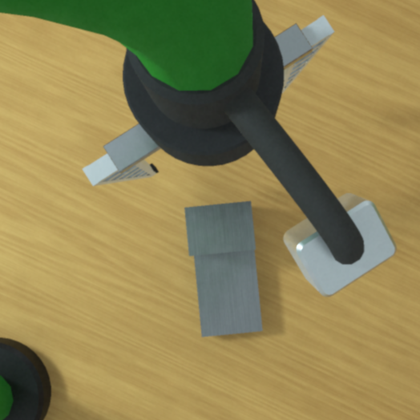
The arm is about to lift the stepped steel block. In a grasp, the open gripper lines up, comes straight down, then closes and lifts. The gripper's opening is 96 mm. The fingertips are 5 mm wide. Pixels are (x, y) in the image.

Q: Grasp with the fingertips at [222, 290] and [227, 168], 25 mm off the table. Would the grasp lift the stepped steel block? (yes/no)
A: yes
